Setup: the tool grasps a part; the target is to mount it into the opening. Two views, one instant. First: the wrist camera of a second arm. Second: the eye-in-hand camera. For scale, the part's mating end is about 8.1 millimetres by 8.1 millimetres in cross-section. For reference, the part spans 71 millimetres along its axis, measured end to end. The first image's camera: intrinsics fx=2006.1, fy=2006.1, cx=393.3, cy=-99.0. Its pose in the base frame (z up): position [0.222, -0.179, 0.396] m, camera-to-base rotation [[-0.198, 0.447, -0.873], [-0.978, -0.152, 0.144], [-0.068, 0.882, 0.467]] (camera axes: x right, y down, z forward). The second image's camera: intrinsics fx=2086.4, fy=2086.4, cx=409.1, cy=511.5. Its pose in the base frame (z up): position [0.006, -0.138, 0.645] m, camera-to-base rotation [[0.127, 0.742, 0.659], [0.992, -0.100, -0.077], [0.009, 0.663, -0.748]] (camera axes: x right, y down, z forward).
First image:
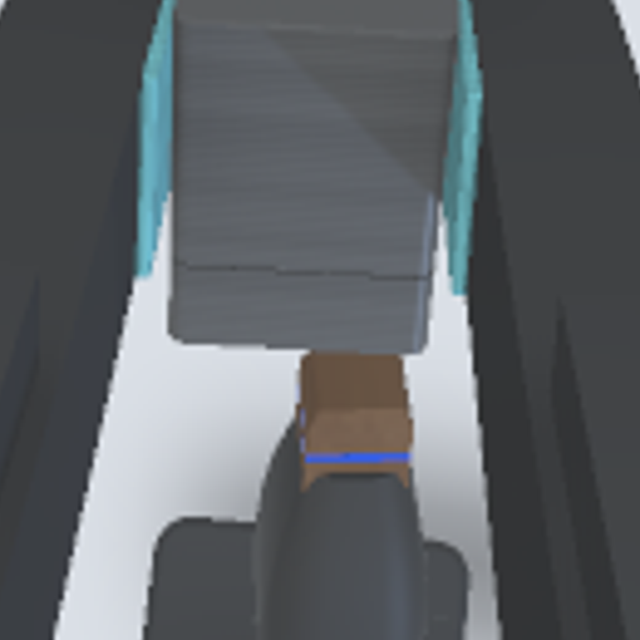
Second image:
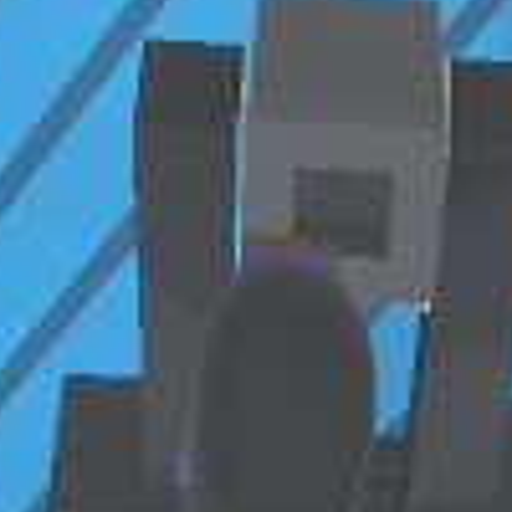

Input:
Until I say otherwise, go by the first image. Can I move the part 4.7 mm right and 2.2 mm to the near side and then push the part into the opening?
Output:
Not yet. That move goes the wrong way. Roll the part 6° counterclockwise, as seen from its tail end. Shift the part 4.7 mm left and 2.2 mm to the near side. Then push it straight in.
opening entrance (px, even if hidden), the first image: [302, 262]
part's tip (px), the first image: [357, 378]
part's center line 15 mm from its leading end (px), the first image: [344, 514]
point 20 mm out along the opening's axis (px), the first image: [290, 459]
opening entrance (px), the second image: [342, 214]
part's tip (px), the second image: [284, 269]
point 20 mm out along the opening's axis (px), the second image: [339, 339]
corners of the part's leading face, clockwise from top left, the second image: [251, 230], [330, 242], [317, 307], [240, 296]
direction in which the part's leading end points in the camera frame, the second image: [-0.02, -0.62, 0.78]
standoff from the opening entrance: 13.2 mm
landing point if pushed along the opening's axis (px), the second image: [289, 190]
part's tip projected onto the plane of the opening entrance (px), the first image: [368, 246]
